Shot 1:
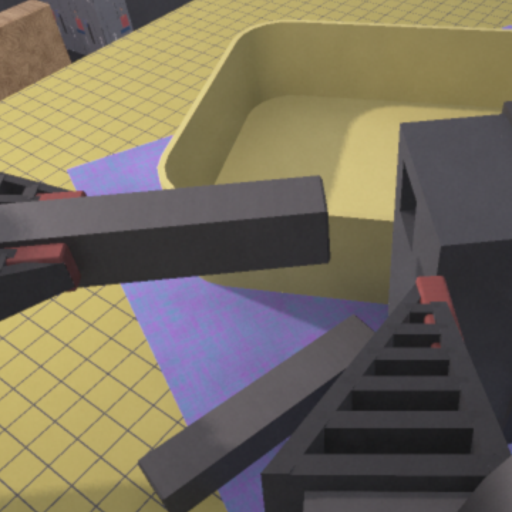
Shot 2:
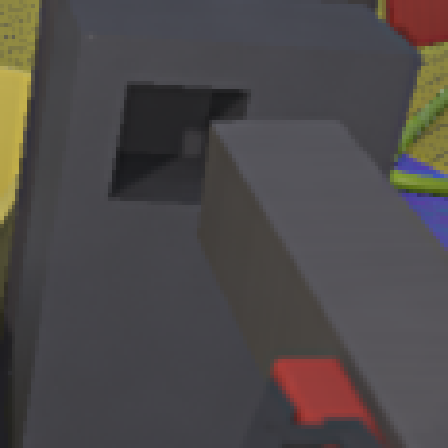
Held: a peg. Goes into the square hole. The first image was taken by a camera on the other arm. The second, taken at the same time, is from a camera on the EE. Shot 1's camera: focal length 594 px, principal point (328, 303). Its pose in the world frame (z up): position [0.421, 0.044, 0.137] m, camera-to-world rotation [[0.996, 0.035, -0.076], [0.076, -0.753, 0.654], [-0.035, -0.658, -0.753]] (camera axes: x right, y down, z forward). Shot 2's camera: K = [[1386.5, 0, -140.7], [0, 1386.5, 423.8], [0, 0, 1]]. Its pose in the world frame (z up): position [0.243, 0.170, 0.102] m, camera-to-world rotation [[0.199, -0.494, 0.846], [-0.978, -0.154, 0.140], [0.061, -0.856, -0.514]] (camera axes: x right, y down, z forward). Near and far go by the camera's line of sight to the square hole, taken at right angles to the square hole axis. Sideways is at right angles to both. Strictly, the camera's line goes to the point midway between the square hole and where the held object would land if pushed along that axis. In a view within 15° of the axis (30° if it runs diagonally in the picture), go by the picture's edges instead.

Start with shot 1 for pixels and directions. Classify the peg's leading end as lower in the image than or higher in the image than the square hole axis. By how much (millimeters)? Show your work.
Tip at (326, 219), square hole at (407, 206)
Gap along the axis ≈ 20.8 mm
Pushed straight in, it lands at (413, 210)
Its miss has a component of 4.5 px down in the image
Scale that way ≈ 4.16 px/mm
Offset = 4.5 / 4.16 = 1.1 mm
Final answer: Lower, 1.1 mm

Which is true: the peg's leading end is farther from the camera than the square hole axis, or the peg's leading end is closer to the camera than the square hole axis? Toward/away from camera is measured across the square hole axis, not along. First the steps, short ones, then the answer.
Shot 1: tip at (326, 219), square hole at (407, 206)
Shot 2: tip at (264, 178), square hole at (178, 145)
Let g be the gap along the axis, d the offset away from shot 1's camera, and s the offset downward in shot 1
s ≈ 1.1 mm
In shot 1 it looks 19.1 mm out along the axis: 0.98 g + 0.19 d = 19.1
In shot 2 it looks 7.2 mm across the axis (right is positive): -1.0 d + 0.1 s = 7.2
Solving: g = 20.9 mm, d = -7.1 mm
Final answer: Closer
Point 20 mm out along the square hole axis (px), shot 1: (327, 214)
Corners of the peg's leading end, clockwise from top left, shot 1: (322, 179), (328, 212), (330, 259), (325, 225)
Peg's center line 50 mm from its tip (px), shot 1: (112, 239)
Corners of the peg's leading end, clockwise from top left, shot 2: (214, 124), (329, 123), (312, 229), (202, 230)
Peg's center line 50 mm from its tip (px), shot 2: (391, 379)
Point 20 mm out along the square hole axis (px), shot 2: (206, 201)
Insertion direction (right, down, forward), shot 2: [0.02, -0.51, 0.86]
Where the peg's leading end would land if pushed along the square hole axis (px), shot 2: (228, 121)
